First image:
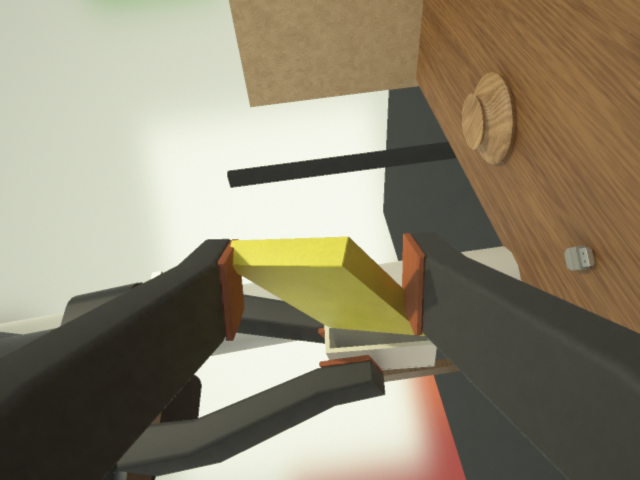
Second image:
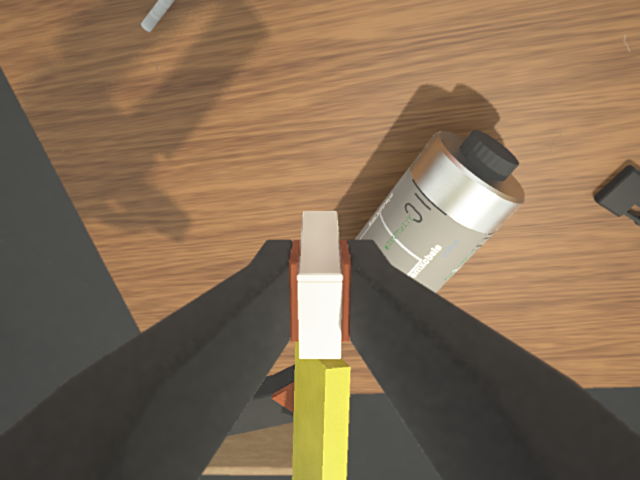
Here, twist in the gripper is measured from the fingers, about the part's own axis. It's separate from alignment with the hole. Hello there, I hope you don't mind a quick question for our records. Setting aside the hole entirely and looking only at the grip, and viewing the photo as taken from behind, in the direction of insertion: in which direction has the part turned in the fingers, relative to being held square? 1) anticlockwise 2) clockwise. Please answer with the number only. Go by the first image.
2
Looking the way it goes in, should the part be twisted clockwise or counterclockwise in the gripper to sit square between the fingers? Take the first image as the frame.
It should be twisted counterclockwise in the gripper.
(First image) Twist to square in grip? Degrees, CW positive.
-16°
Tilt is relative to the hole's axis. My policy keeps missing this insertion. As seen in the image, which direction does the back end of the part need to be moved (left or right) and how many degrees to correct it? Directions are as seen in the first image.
Right, 20 degrees
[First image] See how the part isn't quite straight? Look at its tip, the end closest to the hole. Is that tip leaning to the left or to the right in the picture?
Right
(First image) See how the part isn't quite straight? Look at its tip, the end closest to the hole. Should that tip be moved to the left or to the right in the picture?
Left
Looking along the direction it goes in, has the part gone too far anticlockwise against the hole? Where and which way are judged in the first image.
No
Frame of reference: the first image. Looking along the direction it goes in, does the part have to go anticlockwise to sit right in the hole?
Yes
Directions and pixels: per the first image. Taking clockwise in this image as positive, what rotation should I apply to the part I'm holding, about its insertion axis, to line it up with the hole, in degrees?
-16°
